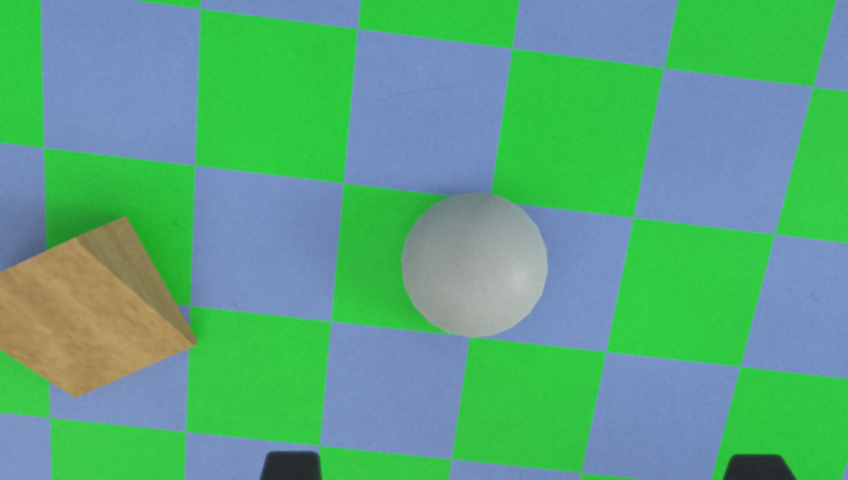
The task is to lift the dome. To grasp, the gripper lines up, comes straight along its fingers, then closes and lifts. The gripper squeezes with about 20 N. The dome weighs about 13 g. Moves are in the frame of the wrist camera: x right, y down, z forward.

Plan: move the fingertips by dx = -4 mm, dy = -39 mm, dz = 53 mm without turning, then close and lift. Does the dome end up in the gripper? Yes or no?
No

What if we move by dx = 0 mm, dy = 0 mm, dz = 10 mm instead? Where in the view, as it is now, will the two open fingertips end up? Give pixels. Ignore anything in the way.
(329, 450) and (700, 452)

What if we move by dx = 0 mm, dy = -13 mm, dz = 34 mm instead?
(345, 363) and (655, 366)

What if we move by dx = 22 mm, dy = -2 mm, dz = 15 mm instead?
(439, 431) and (794, 433)

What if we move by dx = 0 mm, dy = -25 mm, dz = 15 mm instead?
(333, 322) and (689, 324)

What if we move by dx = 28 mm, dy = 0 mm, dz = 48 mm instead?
(457, 401) and (741, 403)

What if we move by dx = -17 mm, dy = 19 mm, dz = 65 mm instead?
(298, 452) and (556, 454)
